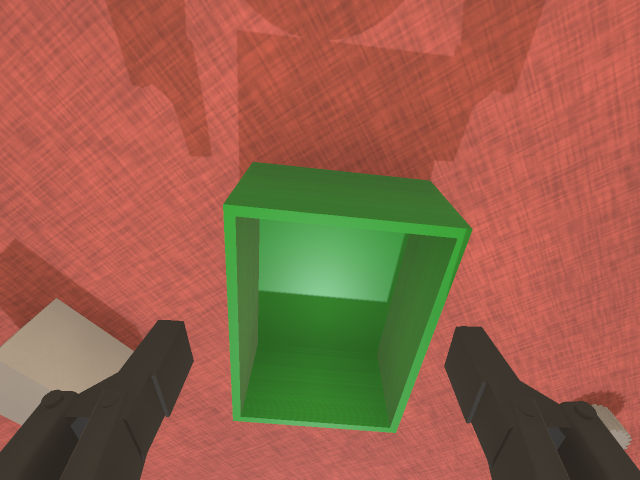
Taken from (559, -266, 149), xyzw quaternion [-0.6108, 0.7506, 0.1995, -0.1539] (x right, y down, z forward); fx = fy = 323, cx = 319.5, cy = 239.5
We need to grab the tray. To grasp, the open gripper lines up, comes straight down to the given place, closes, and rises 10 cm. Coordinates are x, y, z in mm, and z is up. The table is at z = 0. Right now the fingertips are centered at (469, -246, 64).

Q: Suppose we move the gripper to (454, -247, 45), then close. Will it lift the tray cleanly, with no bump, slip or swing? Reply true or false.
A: true

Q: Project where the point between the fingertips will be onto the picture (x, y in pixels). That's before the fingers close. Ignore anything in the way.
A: (329, 335)

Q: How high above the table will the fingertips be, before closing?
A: 45 mm
